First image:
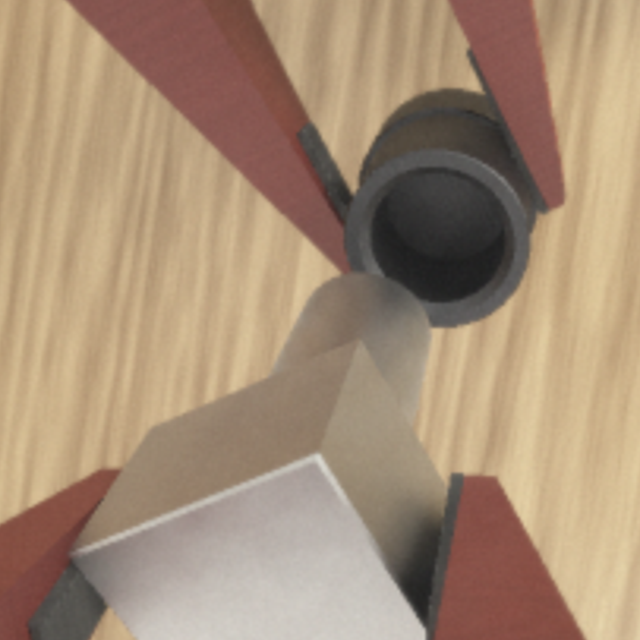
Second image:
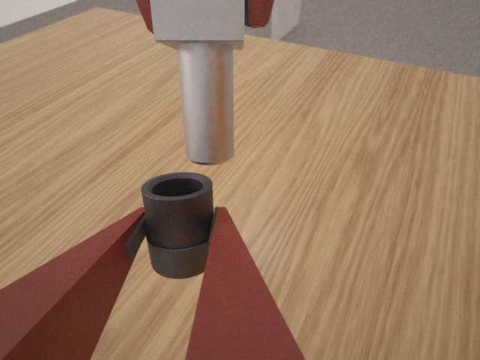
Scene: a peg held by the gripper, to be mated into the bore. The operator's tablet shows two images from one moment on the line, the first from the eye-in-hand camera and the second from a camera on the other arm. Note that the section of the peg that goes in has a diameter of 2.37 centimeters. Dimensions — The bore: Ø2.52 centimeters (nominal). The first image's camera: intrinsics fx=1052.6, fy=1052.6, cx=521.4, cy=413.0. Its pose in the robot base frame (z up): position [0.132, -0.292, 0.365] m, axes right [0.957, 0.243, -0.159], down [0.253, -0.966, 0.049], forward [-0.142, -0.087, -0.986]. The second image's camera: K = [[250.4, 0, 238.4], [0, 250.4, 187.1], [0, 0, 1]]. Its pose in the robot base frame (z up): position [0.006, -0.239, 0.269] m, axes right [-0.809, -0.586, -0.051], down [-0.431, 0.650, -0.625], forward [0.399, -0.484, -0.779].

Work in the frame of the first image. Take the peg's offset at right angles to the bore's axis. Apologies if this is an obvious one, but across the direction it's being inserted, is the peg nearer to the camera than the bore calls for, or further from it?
further
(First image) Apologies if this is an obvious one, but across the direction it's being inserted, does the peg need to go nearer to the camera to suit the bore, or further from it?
nearer
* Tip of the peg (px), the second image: (210, 158)
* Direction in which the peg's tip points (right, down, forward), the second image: [0.00, 0.91, 0.41]
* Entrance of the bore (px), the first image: (436, 243)
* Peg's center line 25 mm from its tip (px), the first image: (344, 394)
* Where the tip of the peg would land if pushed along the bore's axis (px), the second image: (211, 179)
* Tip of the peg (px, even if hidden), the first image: (366, 329)
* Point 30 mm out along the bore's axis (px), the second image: (170, 122)
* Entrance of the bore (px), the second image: (177, 183)
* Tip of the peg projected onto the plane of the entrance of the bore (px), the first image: (375, 305)
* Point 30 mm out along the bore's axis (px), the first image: (420, 308)
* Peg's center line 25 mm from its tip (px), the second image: (207, 107)
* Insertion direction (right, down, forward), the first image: [0.02, -0.48, 0.88]
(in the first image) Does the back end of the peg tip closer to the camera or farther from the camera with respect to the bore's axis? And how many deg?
0°
